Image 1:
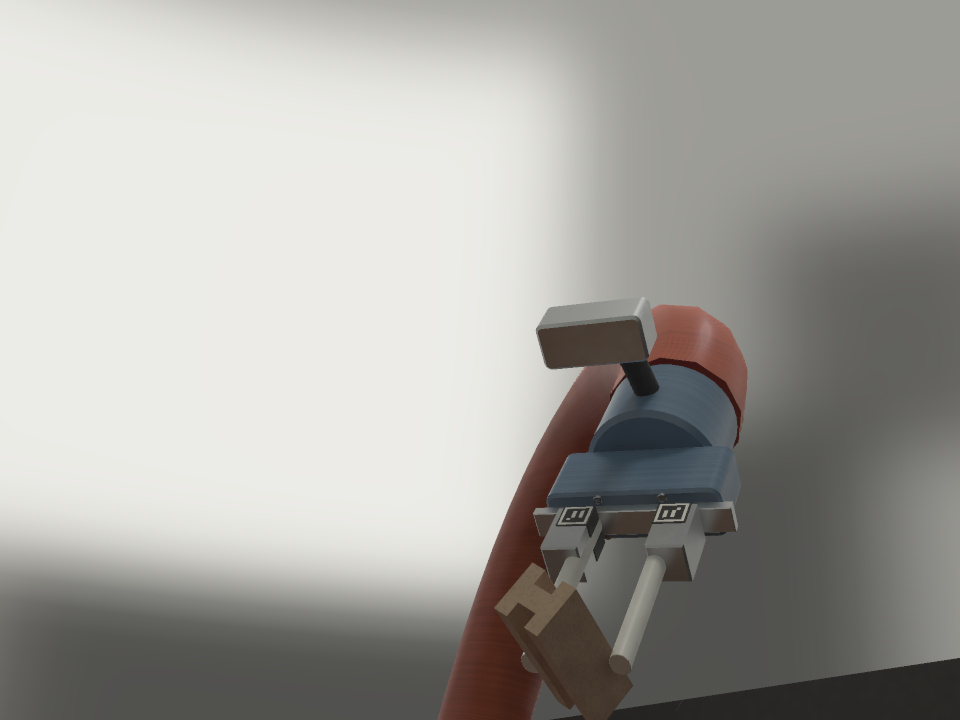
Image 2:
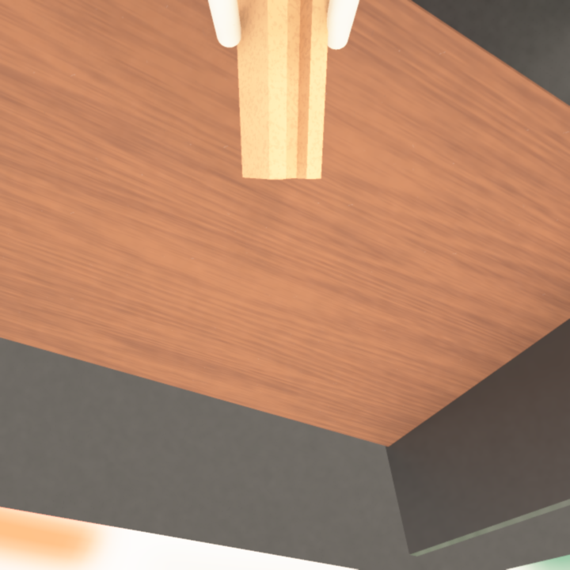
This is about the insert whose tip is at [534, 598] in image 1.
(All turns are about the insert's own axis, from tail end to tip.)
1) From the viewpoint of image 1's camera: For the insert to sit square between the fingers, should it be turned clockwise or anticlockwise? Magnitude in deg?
anticlockwise, 30.5 deg
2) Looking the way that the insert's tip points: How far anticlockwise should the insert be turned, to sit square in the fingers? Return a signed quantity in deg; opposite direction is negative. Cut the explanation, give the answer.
-30.5
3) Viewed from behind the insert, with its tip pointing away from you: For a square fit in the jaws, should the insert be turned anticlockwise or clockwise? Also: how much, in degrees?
clockwise, 30.5 deg
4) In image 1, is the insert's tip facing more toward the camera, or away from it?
toward
